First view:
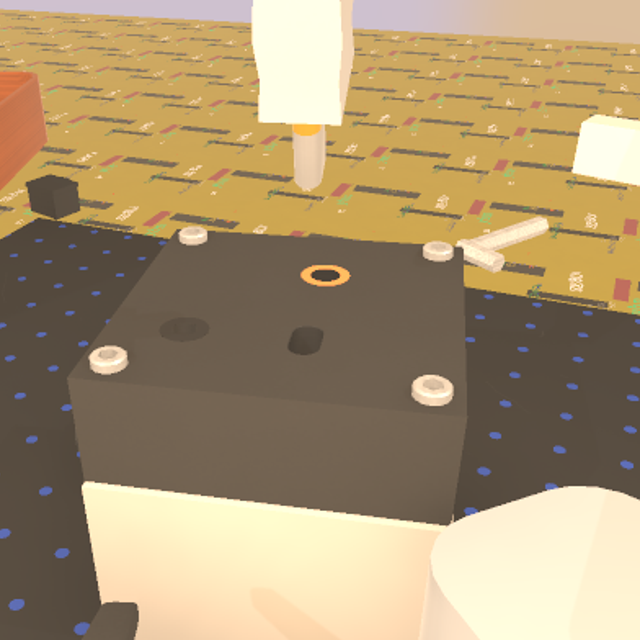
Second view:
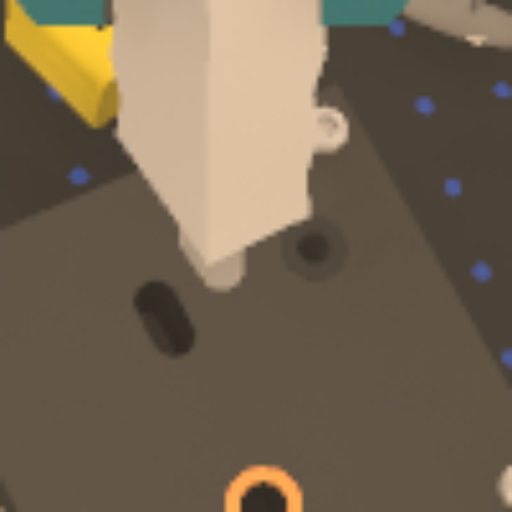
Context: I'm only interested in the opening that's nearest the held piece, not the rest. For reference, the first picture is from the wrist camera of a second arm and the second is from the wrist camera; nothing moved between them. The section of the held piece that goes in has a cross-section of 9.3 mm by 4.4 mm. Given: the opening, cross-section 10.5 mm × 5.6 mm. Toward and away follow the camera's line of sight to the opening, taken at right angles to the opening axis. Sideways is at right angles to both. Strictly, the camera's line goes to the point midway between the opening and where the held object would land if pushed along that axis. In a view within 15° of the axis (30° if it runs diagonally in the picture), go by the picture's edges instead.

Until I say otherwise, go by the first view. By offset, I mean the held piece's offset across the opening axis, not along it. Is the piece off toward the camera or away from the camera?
away from the camera
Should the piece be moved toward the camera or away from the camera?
toward the camera
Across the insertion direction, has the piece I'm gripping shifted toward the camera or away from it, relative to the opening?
It has shifted away from the camera.
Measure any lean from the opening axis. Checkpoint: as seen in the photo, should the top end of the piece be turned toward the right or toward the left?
right
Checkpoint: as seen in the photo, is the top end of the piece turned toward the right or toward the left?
left
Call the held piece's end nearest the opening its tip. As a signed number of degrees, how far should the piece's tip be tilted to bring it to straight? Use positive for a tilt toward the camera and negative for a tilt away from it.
+19.0°
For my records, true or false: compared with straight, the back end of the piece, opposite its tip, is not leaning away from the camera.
True
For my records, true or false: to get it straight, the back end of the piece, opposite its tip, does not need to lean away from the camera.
False
